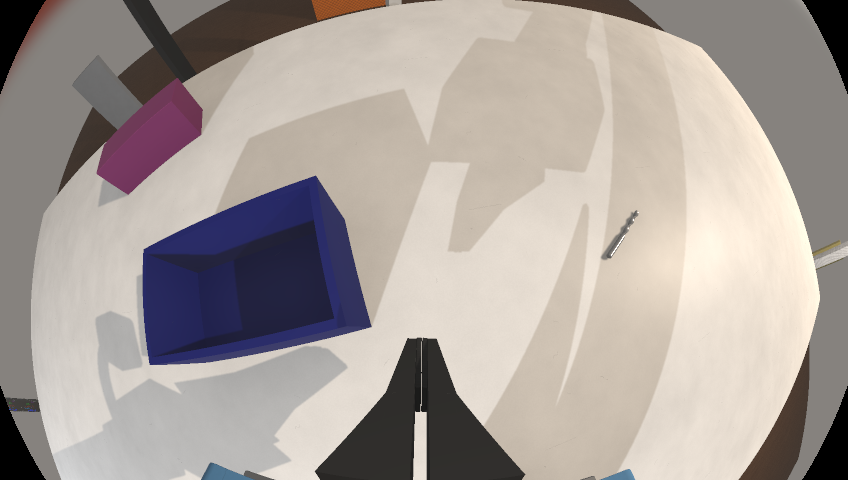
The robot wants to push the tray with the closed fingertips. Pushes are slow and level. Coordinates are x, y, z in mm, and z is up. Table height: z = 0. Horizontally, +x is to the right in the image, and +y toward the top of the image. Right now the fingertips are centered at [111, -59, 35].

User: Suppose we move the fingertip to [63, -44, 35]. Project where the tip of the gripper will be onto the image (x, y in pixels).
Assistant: [316, 312]

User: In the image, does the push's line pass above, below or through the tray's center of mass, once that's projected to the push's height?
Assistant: Through it

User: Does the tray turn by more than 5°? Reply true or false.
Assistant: false
